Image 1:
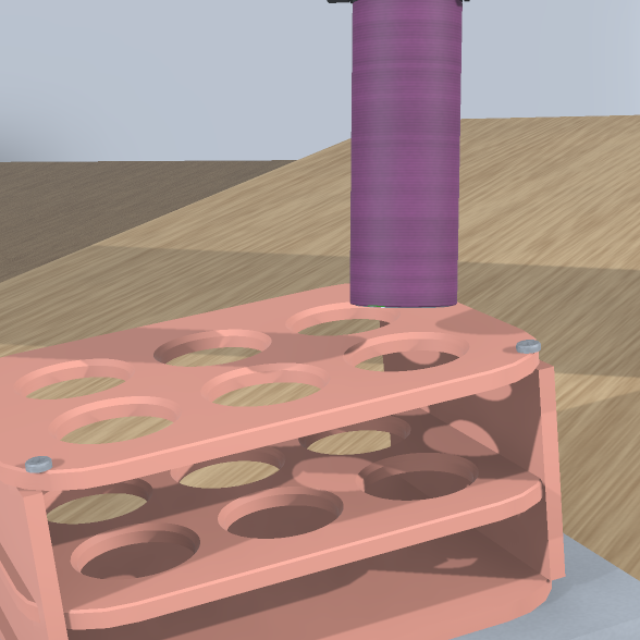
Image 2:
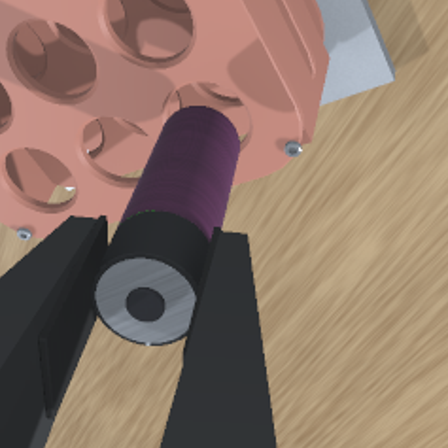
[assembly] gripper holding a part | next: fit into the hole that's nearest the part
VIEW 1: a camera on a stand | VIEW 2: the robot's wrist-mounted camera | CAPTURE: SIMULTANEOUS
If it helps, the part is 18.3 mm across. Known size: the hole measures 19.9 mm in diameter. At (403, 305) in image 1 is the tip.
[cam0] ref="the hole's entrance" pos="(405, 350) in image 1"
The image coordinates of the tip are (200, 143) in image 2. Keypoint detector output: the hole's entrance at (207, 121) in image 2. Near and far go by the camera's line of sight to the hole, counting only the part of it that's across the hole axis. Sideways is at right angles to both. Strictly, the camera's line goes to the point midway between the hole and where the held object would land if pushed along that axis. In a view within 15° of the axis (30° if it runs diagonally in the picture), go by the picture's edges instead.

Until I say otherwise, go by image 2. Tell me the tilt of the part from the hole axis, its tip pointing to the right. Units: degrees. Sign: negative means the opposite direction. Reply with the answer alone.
-0.7

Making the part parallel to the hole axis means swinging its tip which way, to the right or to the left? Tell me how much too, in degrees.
0.7° right

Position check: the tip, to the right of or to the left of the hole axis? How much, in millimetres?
0.3 mm right

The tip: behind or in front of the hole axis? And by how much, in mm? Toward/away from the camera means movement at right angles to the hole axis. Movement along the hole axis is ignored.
0.2 mm behind

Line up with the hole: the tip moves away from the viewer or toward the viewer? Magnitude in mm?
0.2 mm toward

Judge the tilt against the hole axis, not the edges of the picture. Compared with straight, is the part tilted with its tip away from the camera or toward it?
It's tilted with its tip away from the camera.

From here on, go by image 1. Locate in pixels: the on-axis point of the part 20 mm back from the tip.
(404, 187)

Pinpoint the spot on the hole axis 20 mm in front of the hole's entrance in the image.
(396, 238)

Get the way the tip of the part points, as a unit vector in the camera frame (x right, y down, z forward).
[0.00, 0.99, 0.12]

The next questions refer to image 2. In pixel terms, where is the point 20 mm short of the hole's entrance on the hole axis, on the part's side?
(187, 173)

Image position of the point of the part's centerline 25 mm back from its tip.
(183, 192)

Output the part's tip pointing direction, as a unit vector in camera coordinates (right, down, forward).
[0.06, -0.58, 0.82]

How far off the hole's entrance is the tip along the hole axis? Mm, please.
8.3 mm

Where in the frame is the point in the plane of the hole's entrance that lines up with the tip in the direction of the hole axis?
(208, 122)

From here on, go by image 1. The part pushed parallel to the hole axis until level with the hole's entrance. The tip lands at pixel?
(407, 351)
